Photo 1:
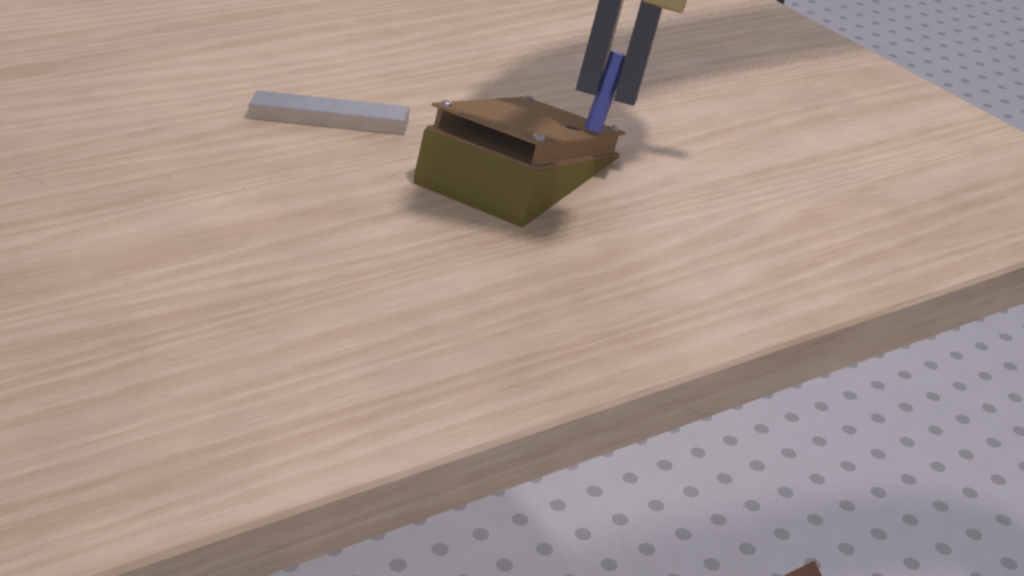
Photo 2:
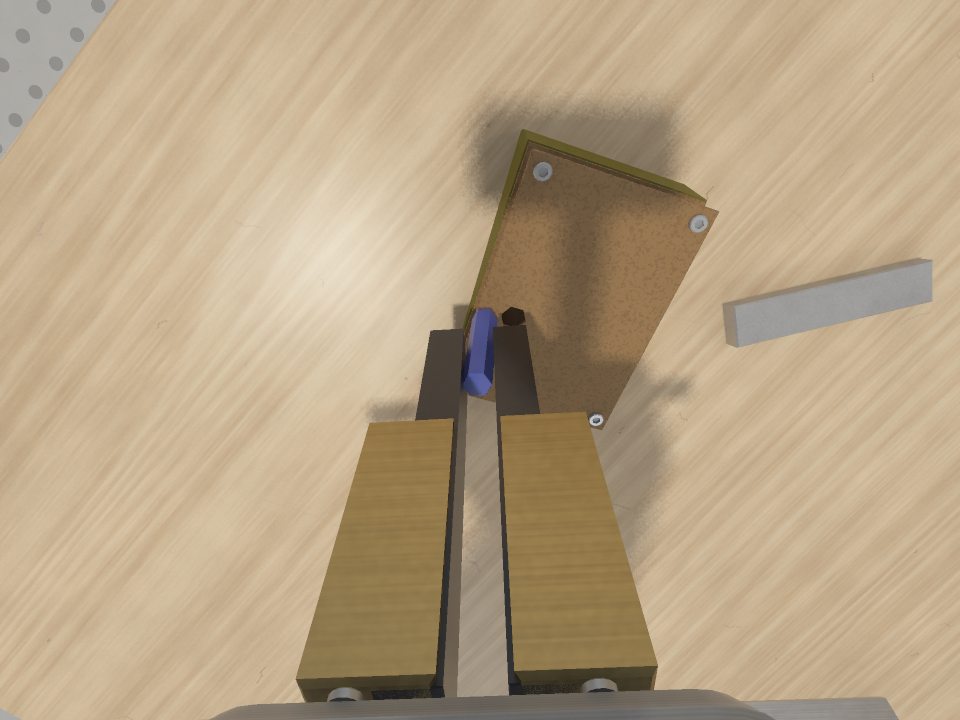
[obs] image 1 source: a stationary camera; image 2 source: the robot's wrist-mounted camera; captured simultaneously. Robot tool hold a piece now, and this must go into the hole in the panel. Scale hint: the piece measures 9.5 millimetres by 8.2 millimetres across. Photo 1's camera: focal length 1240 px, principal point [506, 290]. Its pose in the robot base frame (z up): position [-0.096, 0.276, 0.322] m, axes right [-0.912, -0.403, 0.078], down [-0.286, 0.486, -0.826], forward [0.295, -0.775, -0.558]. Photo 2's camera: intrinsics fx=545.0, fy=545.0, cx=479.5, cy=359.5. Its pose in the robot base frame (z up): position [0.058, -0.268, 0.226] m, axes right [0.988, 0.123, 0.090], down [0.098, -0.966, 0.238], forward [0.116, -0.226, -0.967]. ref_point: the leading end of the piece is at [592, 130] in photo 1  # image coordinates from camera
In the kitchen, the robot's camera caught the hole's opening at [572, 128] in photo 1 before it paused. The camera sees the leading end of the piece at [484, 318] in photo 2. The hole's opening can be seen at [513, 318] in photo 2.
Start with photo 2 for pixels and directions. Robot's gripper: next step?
Tilt the piece's rear end 4° right, pivoting on its leading end. Roll it 21° clockwise, as seen from its rear end. Shift the piece 0.0107 m right and 0.0016 m to the far side. Then slide it straight in.
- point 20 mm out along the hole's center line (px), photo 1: [582, 92]
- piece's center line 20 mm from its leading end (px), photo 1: [604, 94]
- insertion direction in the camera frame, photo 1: [-0.24, 0.92, 0.32]
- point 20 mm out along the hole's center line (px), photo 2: [516, 343]
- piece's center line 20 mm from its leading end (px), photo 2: [481, 346]
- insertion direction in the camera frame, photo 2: [0.00, -0.51, 0.86]
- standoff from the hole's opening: 0.0021 m
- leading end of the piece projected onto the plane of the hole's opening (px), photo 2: [484, 316]
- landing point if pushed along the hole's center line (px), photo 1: [591, 133]
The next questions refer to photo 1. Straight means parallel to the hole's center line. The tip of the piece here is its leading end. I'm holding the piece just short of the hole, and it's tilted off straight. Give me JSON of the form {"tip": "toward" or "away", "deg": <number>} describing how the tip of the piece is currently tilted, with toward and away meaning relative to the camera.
{"tip": "toward", "deg": 2}
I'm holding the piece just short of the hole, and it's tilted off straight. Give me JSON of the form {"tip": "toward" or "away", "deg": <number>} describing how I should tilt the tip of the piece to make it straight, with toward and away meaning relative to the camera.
{"tip": "away", "deg": 2}
